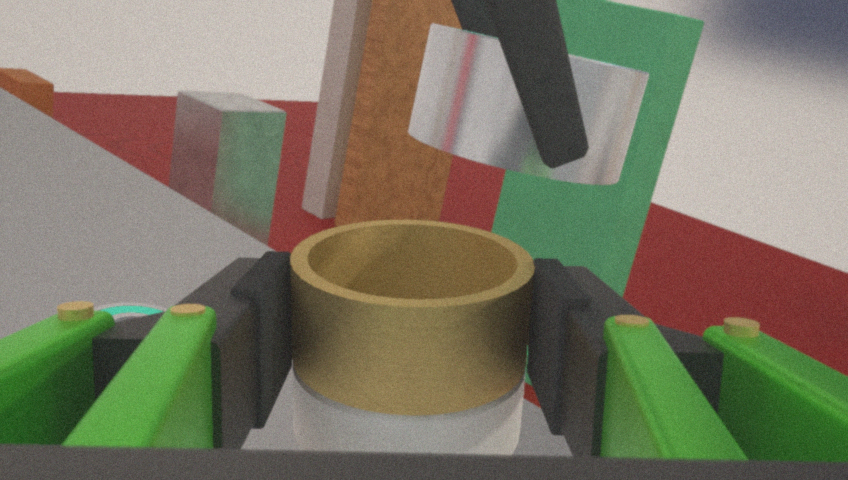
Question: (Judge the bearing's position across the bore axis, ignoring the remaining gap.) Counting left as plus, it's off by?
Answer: -18.1 mm
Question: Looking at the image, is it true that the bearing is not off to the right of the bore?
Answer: No
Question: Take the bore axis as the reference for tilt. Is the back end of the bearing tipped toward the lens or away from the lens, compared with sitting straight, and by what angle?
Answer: Away from the lens, 4°
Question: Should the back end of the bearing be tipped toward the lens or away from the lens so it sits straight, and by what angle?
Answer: Toward the lens, 4°
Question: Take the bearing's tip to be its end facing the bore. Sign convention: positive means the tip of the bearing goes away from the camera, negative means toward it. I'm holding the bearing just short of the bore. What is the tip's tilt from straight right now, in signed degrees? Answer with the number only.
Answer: -4
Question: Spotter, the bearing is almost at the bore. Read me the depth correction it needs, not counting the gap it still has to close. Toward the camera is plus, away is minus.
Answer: +2.4 mm
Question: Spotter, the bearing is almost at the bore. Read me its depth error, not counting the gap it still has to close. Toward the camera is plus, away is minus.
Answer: -2.4 mm
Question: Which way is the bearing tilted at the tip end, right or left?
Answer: Left
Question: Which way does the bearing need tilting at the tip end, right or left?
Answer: Right
